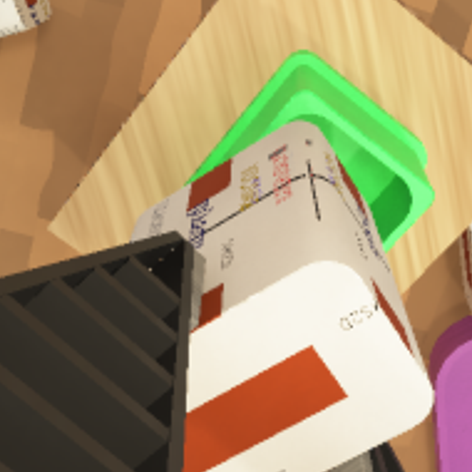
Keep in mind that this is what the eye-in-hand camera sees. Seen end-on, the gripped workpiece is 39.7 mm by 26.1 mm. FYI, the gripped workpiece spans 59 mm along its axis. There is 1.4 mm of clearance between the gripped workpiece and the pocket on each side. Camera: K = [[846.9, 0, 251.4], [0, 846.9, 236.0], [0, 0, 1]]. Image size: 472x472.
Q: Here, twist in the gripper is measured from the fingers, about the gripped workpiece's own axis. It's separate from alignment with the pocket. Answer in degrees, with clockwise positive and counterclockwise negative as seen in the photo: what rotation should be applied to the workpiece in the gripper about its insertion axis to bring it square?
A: -11°
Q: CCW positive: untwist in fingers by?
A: +11°
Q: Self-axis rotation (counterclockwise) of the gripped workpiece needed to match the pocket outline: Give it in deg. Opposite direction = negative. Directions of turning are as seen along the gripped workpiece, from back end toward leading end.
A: 19
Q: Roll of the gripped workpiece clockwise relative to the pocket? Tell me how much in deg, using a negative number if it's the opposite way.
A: 19
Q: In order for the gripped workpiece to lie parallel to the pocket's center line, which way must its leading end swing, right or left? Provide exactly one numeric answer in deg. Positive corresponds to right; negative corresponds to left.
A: 3
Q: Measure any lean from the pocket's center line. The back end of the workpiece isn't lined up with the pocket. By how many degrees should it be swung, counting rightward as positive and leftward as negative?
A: -3°
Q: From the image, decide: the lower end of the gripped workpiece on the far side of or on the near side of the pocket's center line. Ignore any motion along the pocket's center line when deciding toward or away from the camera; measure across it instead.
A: near side
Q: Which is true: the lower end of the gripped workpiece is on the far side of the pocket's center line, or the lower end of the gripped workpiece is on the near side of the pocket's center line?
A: near side
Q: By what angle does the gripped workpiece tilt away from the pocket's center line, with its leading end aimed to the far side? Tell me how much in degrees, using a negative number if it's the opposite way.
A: -1
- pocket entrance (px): x=291, y=234
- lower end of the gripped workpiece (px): x=252, y=224
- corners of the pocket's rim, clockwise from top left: x=304, y=99, x=426, y=197, x=280, y=352, x=163, y=269
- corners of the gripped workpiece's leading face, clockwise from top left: x=124, y=223, x=308, y=109, x=380, y=225, x=203, y=326
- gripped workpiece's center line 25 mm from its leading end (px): x=252, y=285
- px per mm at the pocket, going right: 5.3
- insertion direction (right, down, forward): [0.04, -0.38, 0.92]
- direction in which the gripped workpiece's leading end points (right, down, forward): [0.00, -0.40, 0.92]
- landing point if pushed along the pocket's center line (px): x=253, y=221
